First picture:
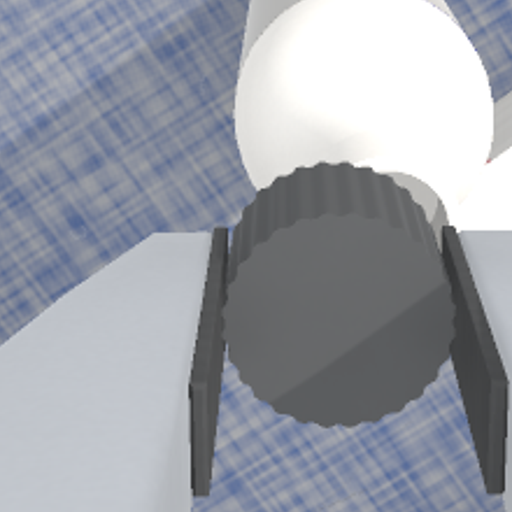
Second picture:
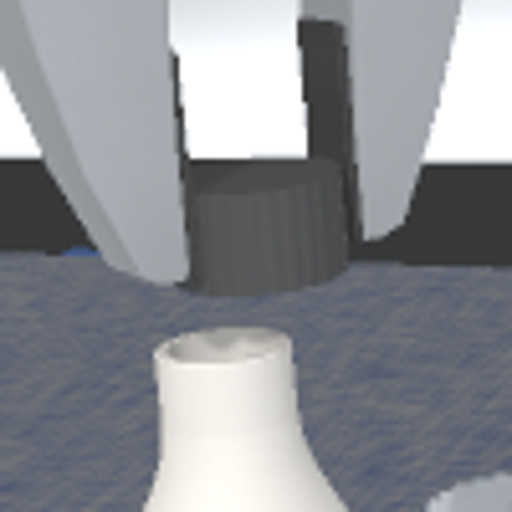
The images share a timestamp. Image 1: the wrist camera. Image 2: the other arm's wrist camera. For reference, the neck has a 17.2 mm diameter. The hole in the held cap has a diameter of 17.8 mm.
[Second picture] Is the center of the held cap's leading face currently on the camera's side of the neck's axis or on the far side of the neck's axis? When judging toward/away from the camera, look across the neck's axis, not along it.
far side

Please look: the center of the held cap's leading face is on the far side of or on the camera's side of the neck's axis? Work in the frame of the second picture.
far side

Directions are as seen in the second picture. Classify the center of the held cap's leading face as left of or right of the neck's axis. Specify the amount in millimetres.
right, 5.9 mm

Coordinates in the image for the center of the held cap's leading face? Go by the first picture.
[333, 260]

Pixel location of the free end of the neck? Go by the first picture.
[387, 229]

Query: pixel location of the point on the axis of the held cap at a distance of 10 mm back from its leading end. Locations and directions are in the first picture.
[337, 307]

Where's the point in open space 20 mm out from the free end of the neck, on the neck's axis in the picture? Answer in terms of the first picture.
[406, 321]

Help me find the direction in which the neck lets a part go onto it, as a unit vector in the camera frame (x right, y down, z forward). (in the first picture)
[-0.01, -0.20, 0.98]

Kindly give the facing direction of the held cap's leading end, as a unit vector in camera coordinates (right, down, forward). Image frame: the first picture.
[-0.02, -0.20, 0.98]

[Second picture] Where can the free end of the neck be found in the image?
[222, 345]

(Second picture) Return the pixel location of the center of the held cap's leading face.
[262, 273]

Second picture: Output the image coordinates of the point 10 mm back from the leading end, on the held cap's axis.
[254, 196]

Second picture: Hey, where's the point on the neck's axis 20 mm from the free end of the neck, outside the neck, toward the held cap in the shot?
[206, 190]

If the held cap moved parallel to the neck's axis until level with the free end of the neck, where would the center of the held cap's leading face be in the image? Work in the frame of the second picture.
[268, 335]

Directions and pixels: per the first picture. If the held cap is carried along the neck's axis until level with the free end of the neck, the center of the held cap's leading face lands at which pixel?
[330, 226]
